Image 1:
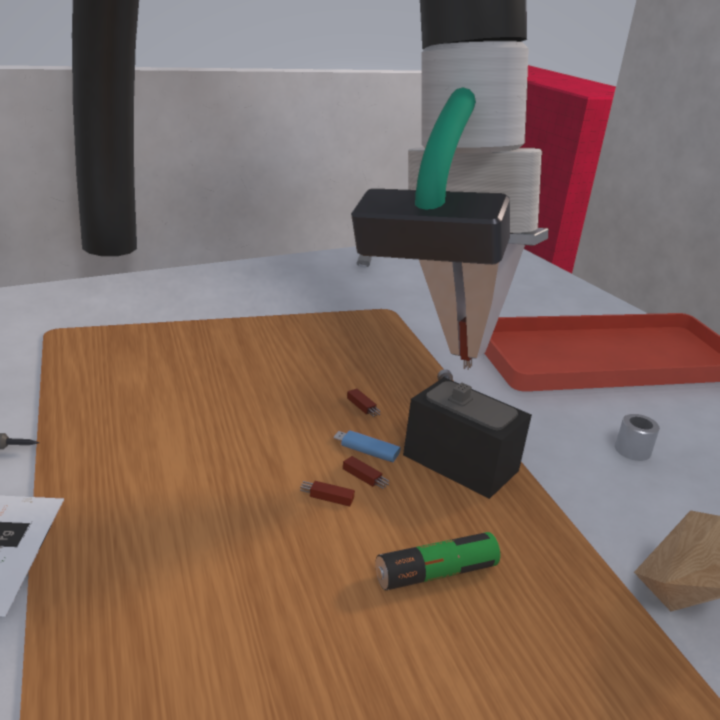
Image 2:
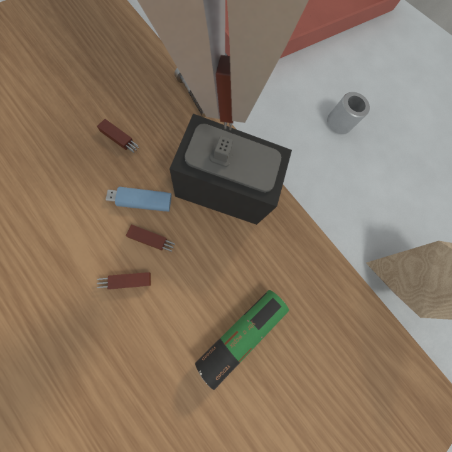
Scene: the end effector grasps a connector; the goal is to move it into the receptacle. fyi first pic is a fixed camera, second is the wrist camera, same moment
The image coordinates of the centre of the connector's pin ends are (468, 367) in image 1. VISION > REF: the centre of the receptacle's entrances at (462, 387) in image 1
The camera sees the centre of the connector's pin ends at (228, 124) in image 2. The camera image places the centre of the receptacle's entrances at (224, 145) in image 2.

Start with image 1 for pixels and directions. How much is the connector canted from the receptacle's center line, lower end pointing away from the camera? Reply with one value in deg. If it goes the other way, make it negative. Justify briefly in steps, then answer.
If it were straight, the connector would be seen about 62° from end-on
It's seen about 64° from end-on
Its back end leans 64 - 62 = 2° away from the camera, so its lower end points toward the camera
Answer: -2
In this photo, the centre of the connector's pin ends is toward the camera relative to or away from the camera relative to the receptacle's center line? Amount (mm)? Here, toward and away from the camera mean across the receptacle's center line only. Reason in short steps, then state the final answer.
Image 1: lower end at (468, 367), receptacle at (462, 387)
Image 2: lower end at (228, 124), receptacle at (224, 145)
Let g be the gap along the axis, d the offset away from image 1's camera, and s the offset to the right in image 1
s ≈ 1.2 mm
In image 1 it looks 12.4 mm out along the axis: 0.87 g + 0.49 d = 12.4
In image 2 it looks 9.8 mm out along the axis: 0.56 g + 0.78 d + 0.28 s = 9.8
Solving: g = 12.5 mm, d = 3.2 mm
Answer: away, 3.2 mm
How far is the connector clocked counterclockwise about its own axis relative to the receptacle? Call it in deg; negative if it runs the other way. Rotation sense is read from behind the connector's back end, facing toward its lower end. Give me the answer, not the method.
5
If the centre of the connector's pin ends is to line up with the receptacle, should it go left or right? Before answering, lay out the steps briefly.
Lower end at (468, 367), receptacle at (462, 387)
Gap along the axis ≈ 12.4 mm
Pushed straight in, it lands at (465, 384)
Its miss has a component of 2.0 px right
Scale that way ≈ 1.62 px/mm
Offset = 2.0 / 1.62 = 1.2 mm
Answer: left
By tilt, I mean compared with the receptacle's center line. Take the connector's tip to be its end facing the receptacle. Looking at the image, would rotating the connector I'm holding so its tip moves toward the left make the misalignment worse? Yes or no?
No
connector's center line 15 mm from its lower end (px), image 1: (467, 345)
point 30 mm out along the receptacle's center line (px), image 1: (470, 344)
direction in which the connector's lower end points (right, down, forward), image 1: [0.08, 0.90, 0.42]
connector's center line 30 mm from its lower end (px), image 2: (226, 69)
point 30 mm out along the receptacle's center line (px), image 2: (233, 103)
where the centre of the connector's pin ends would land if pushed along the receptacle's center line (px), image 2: (225, 139)
